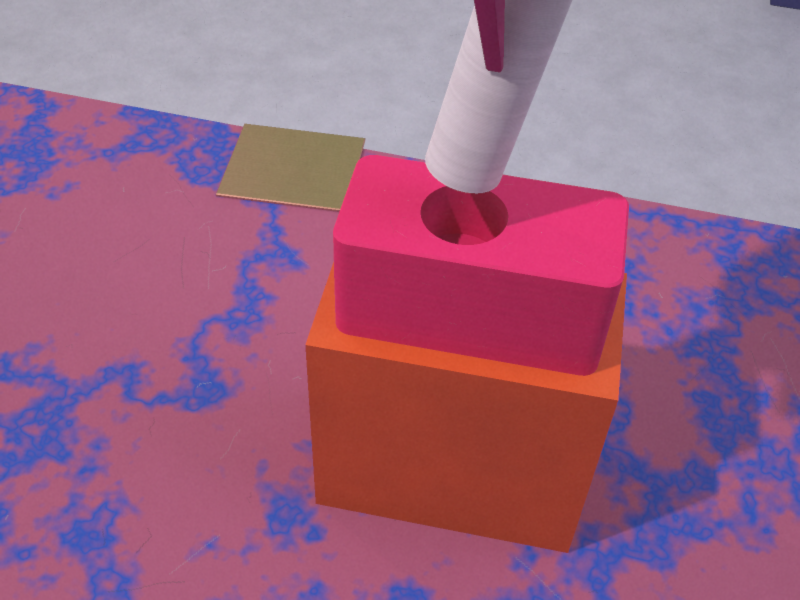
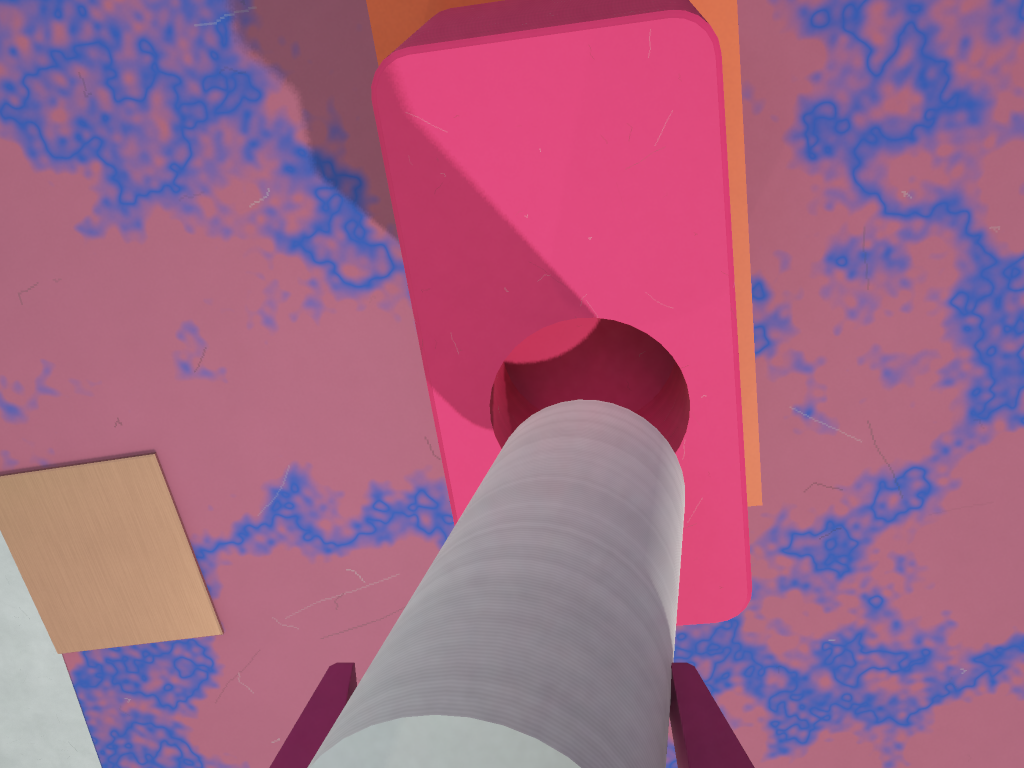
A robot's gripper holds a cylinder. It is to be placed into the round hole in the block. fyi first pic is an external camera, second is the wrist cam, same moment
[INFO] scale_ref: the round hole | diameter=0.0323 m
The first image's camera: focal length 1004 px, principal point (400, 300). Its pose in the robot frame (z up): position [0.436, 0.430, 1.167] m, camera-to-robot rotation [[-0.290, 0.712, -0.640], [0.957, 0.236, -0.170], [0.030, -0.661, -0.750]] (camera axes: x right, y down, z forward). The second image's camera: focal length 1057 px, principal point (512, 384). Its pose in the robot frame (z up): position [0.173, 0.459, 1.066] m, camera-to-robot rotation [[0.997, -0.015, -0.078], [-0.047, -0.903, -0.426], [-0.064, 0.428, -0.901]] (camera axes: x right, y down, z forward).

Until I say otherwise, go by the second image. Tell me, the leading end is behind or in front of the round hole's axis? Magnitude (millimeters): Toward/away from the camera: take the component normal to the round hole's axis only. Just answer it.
2.2 mm behind

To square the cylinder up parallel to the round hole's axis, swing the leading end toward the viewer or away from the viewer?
toward

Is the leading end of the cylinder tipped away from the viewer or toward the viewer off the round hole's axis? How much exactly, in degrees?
11° away

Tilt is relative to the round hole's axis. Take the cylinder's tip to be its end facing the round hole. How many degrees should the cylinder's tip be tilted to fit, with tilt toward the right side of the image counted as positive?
-7°

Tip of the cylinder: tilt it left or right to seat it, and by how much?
Left by 7°
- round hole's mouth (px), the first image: (464, 213)
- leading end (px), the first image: (463, 167)
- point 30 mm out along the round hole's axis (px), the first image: (471, 150)
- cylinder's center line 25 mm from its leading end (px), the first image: (484, 109)
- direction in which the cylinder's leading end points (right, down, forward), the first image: [-0.24, 0.68, 0.69]
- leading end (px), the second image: (588, 492)
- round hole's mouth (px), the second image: (589, 410)
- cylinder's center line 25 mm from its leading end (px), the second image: (564, 564)
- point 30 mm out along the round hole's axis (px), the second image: (589, 510)
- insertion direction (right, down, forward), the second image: [0.06, -0.43, 0.90]
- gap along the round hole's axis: 21.6 mm
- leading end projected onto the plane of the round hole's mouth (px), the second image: (587, 422)
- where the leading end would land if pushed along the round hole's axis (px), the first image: (458, 211)
